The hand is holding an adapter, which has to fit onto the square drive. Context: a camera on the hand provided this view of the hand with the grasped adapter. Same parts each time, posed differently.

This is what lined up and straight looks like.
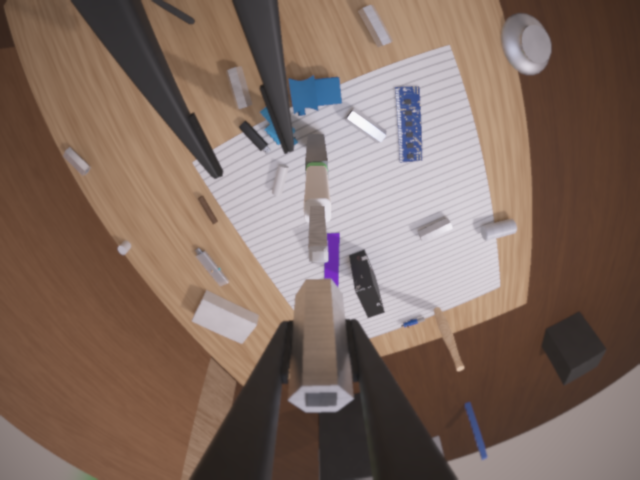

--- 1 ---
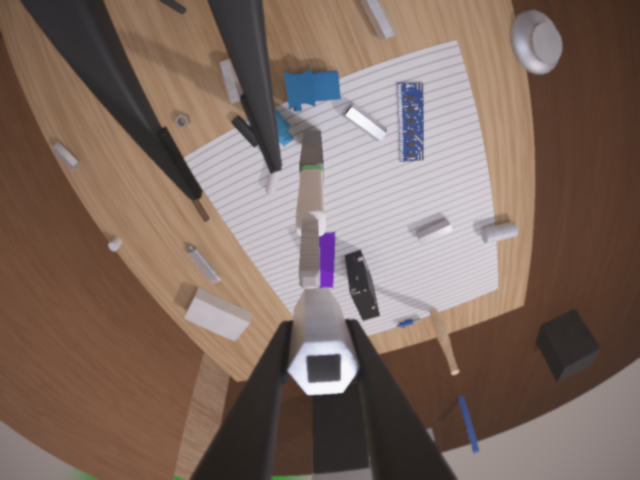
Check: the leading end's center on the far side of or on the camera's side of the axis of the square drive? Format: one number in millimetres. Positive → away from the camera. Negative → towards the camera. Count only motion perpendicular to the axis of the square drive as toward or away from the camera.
4
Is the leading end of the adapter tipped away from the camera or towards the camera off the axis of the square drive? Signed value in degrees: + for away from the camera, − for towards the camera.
26
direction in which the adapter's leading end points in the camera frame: [-0.05, -0.14, 0.99]

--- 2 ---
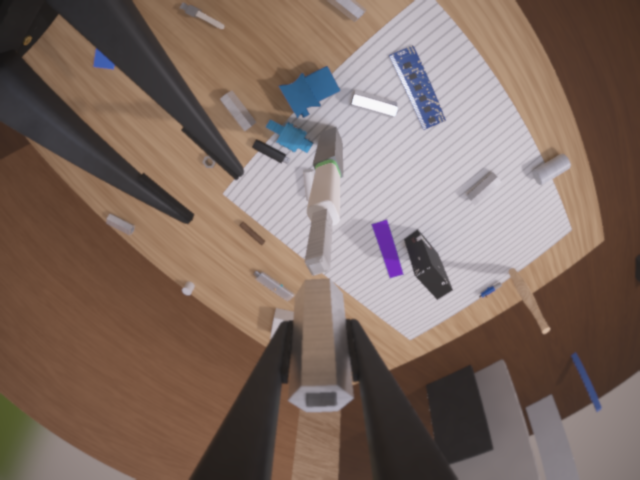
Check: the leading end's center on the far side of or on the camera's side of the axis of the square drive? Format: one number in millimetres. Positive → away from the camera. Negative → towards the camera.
1
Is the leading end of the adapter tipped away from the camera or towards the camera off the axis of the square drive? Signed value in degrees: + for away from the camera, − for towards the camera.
2
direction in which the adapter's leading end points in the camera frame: [-0.01, -0.52, 0.85]

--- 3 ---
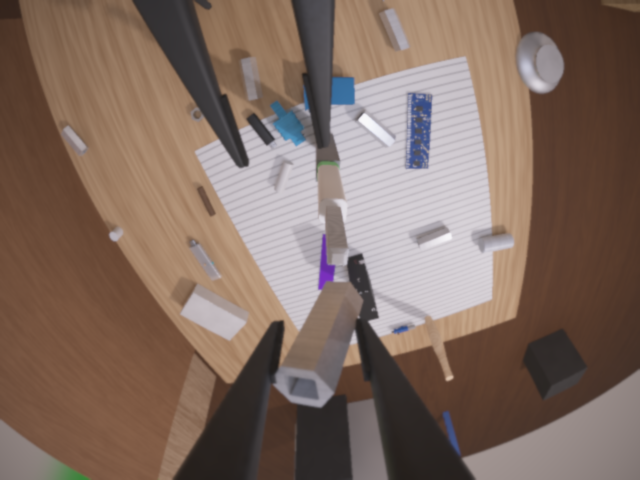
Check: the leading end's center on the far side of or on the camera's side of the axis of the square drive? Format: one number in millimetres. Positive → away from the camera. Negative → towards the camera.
4
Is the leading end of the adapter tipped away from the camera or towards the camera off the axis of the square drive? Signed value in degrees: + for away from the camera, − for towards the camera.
10
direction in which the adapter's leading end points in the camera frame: [0.28, -0.39, 0.88]

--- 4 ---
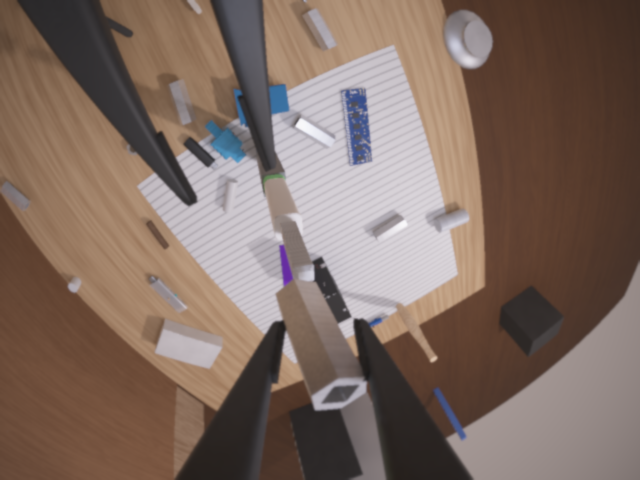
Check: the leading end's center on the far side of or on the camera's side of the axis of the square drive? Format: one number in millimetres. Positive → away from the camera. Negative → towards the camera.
-3
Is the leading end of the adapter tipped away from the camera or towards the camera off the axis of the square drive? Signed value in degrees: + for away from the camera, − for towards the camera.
-1
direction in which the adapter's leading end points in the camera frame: [-0.32, -0.49, 0.81]

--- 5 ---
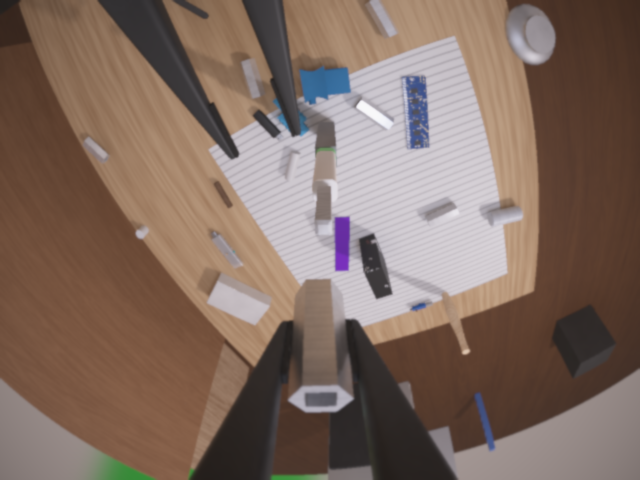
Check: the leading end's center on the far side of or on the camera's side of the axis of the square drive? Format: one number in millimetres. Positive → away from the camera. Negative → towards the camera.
1
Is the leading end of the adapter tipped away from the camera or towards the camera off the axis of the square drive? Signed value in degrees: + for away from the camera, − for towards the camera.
2
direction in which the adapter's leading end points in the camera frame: [-0.01, -0.52, 0.85]

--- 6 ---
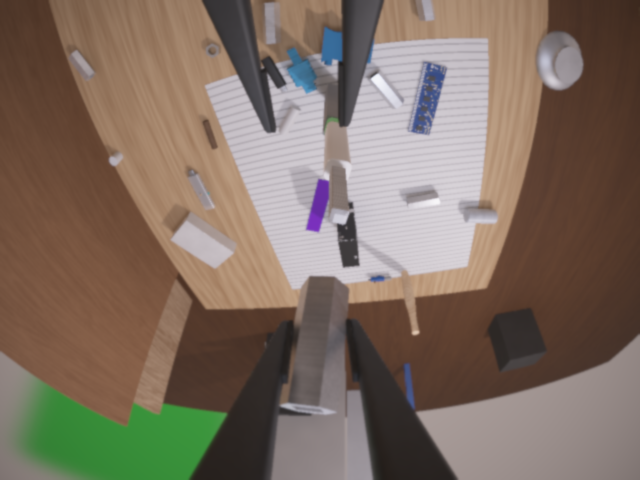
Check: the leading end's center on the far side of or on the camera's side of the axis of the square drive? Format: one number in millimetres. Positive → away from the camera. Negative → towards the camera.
-7
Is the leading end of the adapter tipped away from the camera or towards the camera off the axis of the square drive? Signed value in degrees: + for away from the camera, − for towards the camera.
-6
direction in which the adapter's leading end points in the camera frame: [0.12, -0.76, 0.64]

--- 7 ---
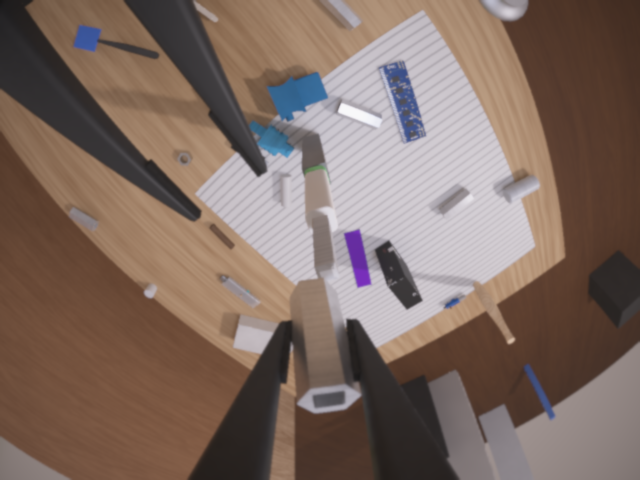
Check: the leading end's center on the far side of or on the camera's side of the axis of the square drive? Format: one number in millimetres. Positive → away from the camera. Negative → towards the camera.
0
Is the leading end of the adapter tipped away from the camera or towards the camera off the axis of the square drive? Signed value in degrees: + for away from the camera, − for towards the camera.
-1
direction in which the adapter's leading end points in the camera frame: [-0.12, -0.53, 0.84]
